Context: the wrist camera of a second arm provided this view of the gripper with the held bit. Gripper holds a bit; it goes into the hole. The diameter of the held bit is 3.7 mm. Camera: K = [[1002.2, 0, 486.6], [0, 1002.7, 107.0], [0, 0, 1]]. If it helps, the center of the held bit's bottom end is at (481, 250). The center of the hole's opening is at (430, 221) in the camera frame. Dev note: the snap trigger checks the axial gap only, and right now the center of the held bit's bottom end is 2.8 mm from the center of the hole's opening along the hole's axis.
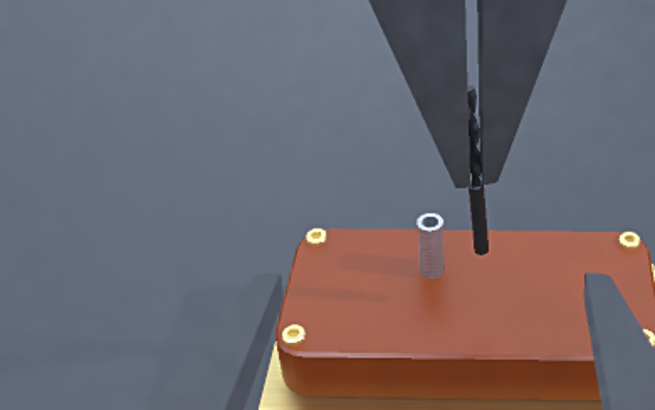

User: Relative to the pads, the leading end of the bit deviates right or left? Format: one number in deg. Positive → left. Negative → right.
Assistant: 0
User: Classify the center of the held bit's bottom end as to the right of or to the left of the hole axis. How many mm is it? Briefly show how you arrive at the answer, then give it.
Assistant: Leading end at (481, 250), hole at (430, 221)
Gap along the axis ≈ 2.8 mm
Pushed straight in, it lands at (481, 259)
Its miss has a component of 50.7 px right
Scale that way ≈ 3.87 px/mm
Offset = 50.7 / 3.87 = 13.1 mm
So: 13.1 mm right
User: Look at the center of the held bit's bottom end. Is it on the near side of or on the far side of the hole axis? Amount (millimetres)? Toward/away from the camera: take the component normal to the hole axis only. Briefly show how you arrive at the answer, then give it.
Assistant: Leading end at (481, 250), hole at (430, 221)
Gap along the axis ≈ 2.8 mm
Pushed straight in, it lands at (481, 259)
Its miss has a component of 38.9 px to the near side
Scale that way ≈ 2.63 px/mm
Offset = 38.9 / 2.63 = 14.8 mm
So: 14.8 mm to the near side
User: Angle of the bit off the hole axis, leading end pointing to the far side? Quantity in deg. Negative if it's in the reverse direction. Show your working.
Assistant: Leading end at (481, 250)
50 mm back along its center line: (467, 89)
If it were straight, that would be at (480, 84)
The difference has a component of 3.8 px to the near side
At about 2.5 px/mm, that's 3.8 / 2.5 = 1.5 mm
Its back end leans asin(1.5 / 50) = 2° that way, so its leading end points to the far side
So: +2
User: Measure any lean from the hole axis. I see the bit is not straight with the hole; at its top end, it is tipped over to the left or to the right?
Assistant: It is tipped to the left.
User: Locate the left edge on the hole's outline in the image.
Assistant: (421, 222)
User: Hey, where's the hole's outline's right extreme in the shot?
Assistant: (438, 221)
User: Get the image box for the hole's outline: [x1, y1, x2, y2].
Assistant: [421, 216, 438, 227]
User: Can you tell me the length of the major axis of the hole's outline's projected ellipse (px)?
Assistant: 17
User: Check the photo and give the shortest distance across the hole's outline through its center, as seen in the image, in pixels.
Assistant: 11
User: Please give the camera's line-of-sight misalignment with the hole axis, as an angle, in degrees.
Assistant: 49
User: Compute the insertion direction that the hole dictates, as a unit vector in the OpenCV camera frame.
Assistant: [0.00, 0.82, 0.57]
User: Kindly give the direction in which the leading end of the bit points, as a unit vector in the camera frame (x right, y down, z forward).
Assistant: [0.06, 0.80, 0.60]
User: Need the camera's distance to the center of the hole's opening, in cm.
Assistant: 26.7 cm
